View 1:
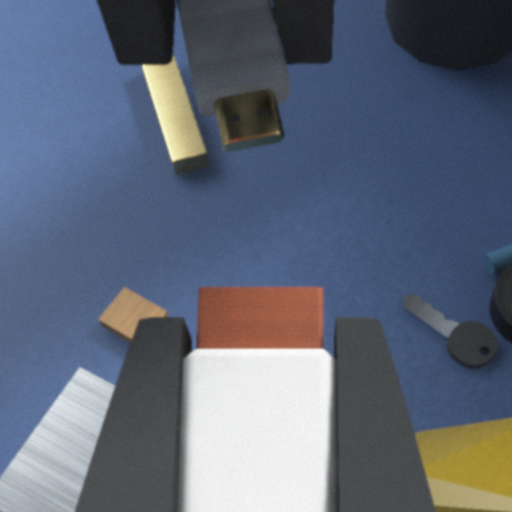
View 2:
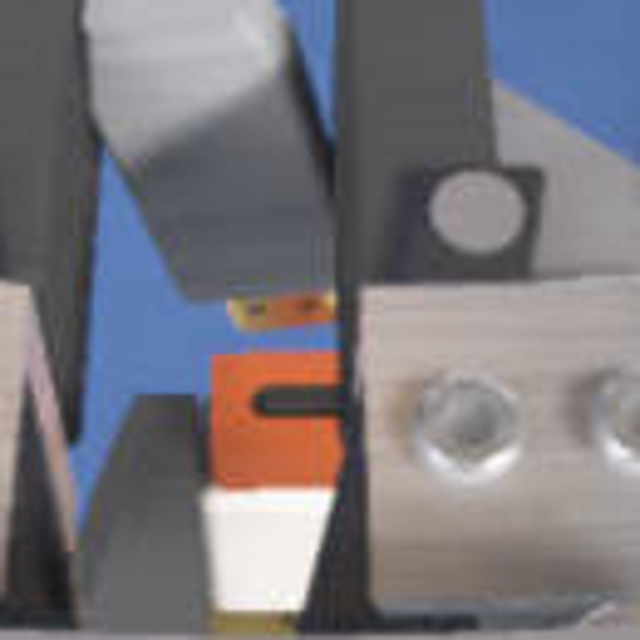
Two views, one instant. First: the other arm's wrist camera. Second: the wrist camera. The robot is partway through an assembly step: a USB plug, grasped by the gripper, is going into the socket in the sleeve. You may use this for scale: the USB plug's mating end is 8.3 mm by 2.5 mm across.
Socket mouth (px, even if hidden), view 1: [262, 301]
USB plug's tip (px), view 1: [253, 142]
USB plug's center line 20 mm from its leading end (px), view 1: [227, 19]
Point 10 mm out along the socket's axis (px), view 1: [263, 230]
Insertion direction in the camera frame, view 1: [0.00, 0.96, -0.29]
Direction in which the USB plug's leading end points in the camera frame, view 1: [0.20, 0.94, -0.29]
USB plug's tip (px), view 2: [291, 314]
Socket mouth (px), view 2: [304, 401]
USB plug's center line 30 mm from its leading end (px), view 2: [191, 70]
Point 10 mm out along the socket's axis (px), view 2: [306, 346]
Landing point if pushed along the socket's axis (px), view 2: [289, 436]
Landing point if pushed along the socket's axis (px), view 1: [250, 291]

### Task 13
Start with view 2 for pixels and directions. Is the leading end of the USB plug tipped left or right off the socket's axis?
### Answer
Right

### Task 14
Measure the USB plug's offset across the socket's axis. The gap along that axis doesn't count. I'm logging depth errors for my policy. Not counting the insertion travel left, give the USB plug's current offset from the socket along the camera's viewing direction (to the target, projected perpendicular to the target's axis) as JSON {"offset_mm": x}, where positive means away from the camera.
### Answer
{"offset_mm": -3}

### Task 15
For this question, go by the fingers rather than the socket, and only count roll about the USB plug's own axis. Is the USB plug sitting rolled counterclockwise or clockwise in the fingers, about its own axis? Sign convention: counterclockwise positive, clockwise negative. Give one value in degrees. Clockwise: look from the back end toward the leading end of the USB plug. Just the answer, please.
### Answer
0

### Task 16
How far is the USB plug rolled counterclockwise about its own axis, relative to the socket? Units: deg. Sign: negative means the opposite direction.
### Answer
-1

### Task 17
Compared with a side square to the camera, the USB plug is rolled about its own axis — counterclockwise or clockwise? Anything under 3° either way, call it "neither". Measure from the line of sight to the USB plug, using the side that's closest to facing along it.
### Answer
Clockwise
